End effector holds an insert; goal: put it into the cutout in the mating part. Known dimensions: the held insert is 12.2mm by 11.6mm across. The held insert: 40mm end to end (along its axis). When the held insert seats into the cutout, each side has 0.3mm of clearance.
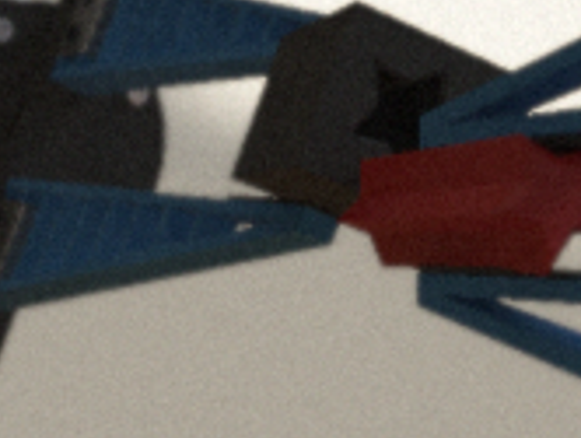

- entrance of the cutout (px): (409, 117)
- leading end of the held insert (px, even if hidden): (384, 210)
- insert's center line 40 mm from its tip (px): (559, 199)
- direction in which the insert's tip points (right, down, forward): [-0.31, 0.02, 0.95]
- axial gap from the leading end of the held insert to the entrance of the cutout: 0.2 mm
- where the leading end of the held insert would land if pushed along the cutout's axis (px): (384, 210)
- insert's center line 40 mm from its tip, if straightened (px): (559, 199)

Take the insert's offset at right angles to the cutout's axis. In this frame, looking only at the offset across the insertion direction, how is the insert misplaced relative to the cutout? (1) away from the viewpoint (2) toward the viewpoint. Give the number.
2

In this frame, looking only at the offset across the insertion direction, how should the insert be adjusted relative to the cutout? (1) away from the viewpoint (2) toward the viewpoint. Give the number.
1

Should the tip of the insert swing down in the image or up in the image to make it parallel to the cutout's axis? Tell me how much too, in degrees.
0°

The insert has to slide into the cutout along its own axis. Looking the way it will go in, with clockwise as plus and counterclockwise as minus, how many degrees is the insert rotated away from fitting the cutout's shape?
+3°

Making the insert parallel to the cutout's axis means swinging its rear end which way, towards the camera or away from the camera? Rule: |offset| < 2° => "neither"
neither
